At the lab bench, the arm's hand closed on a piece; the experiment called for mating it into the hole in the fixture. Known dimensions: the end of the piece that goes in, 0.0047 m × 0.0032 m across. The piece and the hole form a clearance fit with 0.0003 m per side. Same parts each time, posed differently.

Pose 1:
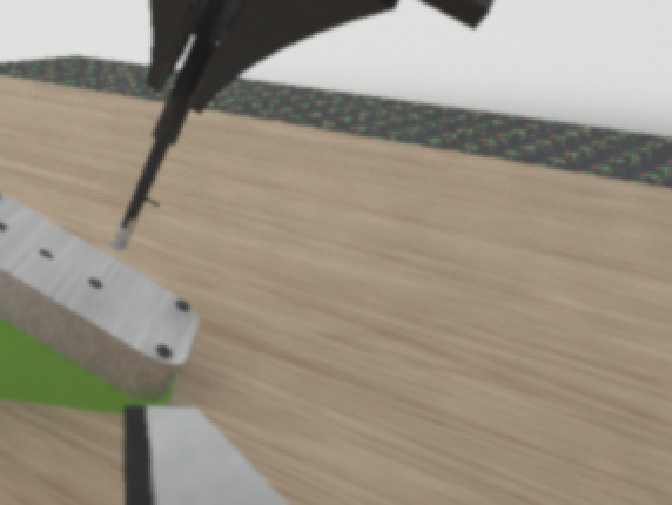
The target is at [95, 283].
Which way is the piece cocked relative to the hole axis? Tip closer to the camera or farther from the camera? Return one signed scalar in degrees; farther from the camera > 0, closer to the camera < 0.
-1

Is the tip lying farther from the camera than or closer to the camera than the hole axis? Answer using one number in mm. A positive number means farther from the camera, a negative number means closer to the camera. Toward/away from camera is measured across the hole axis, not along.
6.8

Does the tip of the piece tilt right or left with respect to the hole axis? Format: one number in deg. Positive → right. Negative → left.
6

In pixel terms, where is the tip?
[118, 247]

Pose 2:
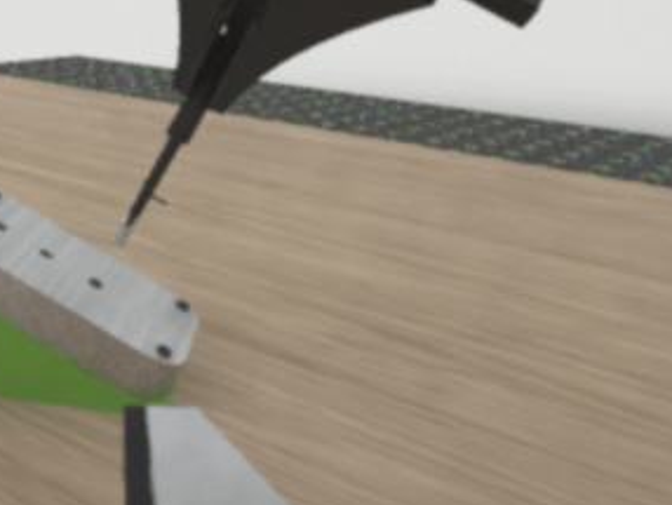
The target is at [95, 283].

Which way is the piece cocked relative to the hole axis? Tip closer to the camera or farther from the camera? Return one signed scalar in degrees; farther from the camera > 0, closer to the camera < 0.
0

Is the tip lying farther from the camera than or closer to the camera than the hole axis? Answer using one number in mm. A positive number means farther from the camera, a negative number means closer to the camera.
0.0

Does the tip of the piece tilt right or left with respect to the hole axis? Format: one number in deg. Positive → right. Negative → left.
0

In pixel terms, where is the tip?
[118, 243]

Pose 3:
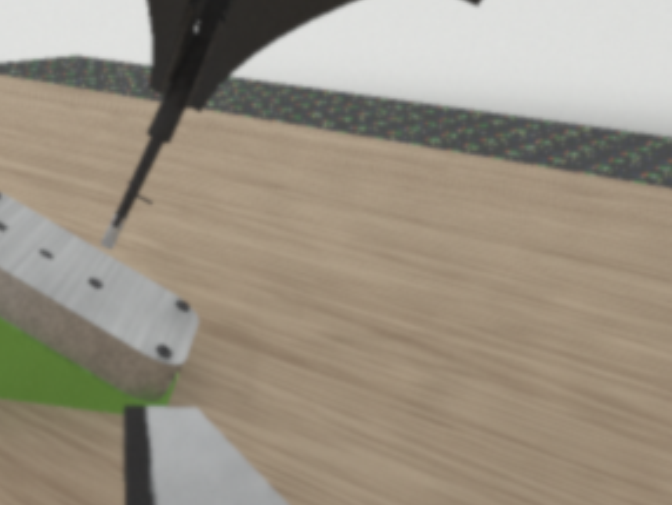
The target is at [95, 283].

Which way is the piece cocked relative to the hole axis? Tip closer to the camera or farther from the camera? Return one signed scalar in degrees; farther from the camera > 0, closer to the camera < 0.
-1

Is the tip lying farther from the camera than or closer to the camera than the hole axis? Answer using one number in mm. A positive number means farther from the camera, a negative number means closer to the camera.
2.6

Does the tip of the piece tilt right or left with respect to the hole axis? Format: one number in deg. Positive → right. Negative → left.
3

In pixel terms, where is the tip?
[107, 245]

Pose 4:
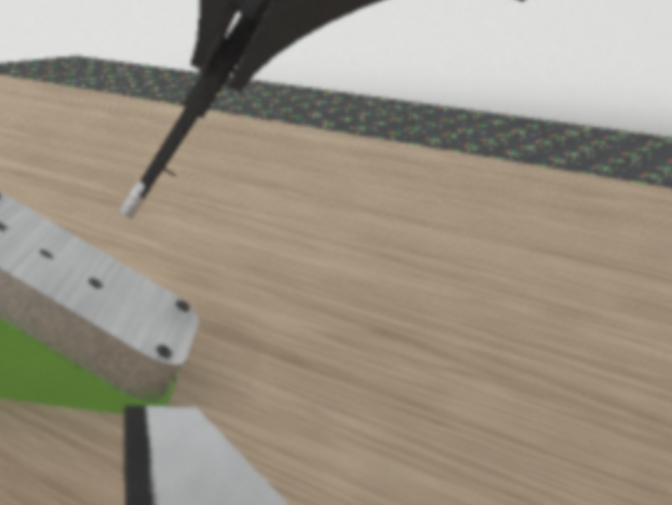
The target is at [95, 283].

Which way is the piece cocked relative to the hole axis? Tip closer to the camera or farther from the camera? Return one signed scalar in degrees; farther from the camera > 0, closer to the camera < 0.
-11

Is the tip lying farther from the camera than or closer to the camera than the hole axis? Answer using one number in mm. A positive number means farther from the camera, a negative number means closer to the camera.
6.2

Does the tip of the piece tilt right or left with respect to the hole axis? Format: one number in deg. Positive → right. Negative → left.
-4

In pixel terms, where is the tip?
[125, 215]
